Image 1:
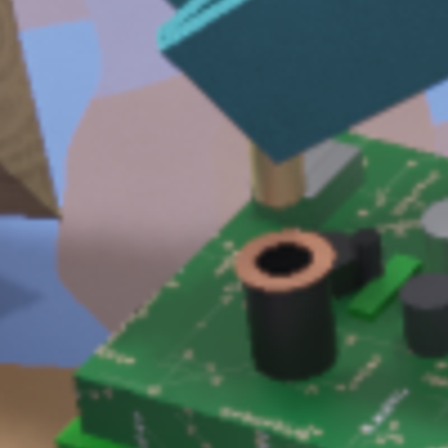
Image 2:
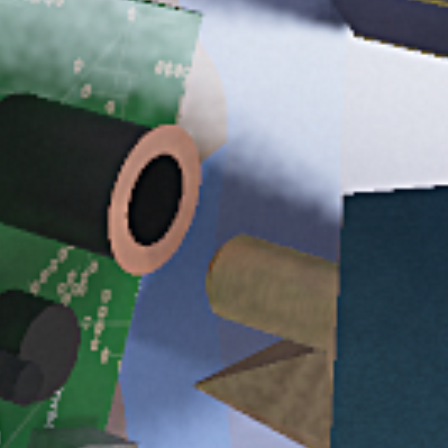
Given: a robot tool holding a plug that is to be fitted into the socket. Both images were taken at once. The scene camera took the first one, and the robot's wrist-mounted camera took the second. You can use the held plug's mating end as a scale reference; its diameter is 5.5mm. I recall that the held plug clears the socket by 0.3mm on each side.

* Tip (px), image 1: (280, 196)
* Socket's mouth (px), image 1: (284, 260)
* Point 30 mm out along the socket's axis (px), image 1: (253, 11)
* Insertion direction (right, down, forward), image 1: [0.07, 0.83, 0.55]
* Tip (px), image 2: (223, 272)
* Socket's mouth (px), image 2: (155, 200)
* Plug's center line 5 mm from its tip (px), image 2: (287, 293)
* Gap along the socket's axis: 5.1 mm
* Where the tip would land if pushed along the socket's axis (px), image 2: (159, 252)
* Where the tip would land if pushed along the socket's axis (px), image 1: (285, 237)
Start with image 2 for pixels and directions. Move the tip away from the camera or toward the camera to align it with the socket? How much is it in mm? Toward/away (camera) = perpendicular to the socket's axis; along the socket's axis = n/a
Toward, 2.3 mm
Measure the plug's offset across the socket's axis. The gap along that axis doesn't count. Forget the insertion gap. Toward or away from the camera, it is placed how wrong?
Too far away from the camera
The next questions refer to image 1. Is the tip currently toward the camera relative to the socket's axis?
No
